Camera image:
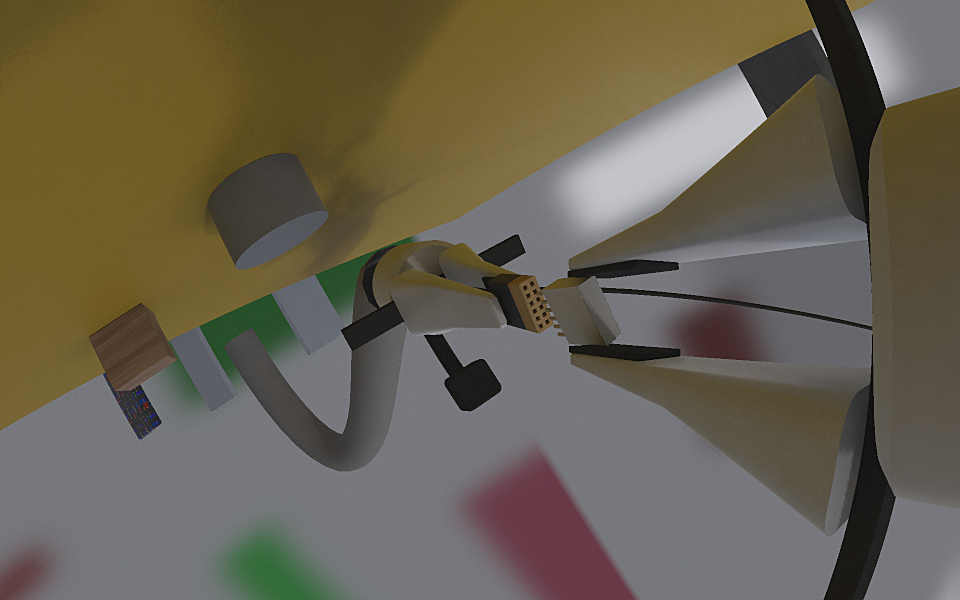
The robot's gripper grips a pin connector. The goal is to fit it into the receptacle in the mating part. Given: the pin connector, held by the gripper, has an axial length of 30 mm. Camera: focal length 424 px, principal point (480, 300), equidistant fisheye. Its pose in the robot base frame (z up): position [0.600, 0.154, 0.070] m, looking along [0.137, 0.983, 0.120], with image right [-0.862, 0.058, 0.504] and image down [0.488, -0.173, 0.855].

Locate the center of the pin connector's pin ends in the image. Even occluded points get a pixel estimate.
(551, 311)
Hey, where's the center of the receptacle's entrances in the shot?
(536, 305)
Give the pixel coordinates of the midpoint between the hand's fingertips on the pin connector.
(588, 311)
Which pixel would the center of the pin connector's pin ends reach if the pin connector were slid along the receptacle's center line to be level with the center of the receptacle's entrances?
(532, 308)
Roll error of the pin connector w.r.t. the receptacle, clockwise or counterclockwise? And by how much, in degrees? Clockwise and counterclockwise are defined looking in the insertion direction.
Counterclockwise, 2°
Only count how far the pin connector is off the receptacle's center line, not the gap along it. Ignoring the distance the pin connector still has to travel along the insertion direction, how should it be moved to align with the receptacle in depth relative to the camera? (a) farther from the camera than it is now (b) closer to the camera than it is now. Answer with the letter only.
a
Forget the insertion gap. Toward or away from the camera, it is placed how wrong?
Too much toward the camera
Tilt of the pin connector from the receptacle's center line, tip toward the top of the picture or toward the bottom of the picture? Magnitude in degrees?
Down, 6°
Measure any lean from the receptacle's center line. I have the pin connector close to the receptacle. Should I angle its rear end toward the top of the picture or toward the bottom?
Bottom
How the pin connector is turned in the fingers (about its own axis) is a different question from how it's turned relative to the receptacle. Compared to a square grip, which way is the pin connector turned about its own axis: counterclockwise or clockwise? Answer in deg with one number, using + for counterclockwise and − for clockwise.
30
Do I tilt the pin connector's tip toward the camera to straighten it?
Yes.
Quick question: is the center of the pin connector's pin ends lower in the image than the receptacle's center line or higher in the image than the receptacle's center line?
Lower
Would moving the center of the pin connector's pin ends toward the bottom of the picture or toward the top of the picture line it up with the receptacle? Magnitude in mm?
Up, 1.5 mm
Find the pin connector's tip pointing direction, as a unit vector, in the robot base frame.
[0.46, 0.89, -0.04]
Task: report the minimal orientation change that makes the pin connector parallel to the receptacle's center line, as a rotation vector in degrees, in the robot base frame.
[-7, 4, 0]
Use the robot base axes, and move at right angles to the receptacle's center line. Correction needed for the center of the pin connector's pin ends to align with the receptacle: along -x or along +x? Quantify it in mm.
-x, 1.9 mm
